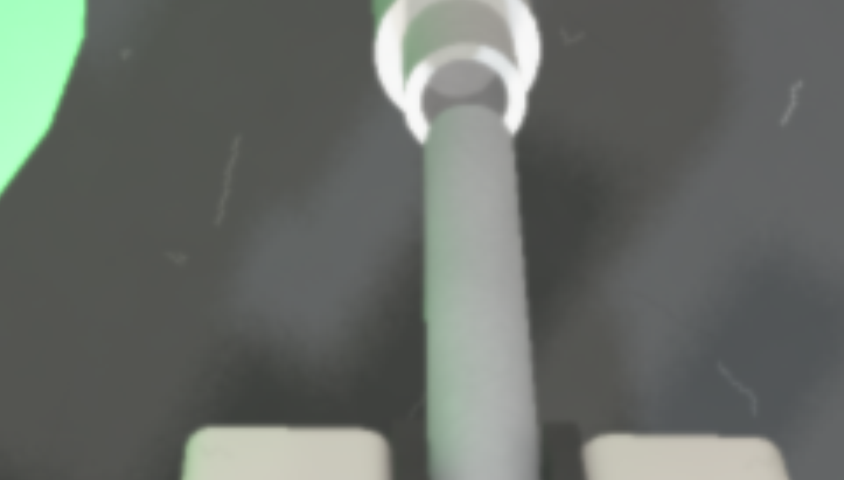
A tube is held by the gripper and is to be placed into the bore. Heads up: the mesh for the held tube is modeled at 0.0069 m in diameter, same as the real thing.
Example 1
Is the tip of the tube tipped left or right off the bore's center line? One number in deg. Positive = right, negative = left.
+2
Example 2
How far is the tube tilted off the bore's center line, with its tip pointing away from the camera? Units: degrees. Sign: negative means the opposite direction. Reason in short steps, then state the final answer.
If it were straight, the tube would be seen about 22° from end-on
It's seen about 27° from end-on
Its tail end leans 27 - 22 = 5° away from the camera, so its tip points towards the camera
=> -5
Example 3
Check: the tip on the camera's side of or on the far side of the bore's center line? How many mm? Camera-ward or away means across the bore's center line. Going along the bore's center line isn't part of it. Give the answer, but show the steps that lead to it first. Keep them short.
Tip at [468, 144], bore at [464, 101]
Gap along the axis ≈ 6.6 mm
Pushed straight in, it lands at [464, 113]
Its miss has a component of 11.8 px away from the camera
Scale that way ≈ 11.9 px/mm
Offset = 11.8 / 11.9 = 1.0 mm
=> 1.0 mm to the far side
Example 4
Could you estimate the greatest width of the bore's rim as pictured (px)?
89
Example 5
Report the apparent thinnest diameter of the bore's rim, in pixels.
84
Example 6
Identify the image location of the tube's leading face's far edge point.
[474, 184]
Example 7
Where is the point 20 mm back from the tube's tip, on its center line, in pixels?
[474, 275]
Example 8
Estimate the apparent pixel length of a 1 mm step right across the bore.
12.7
